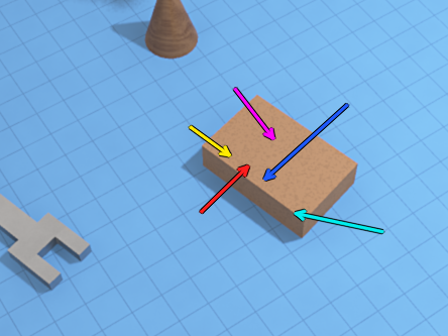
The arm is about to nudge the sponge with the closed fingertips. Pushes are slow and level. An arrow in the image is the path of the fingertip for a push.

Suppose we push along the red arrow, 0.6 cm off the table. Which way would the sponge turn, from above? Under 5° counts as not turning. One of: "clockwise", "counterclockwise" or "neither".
clockwise
